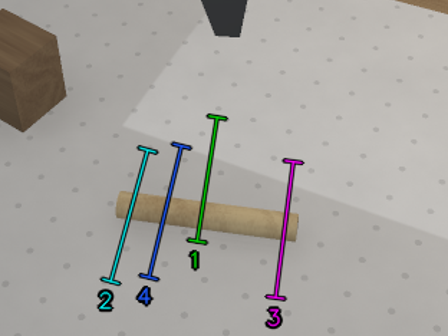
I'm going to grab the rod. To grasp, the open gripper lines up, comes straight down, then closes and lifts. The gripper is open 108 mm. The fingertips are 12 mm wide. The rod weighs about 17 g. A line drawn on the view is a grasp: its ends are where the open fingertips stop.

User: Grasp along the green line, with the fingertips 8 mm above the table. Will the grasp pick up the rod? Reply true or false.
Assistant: true
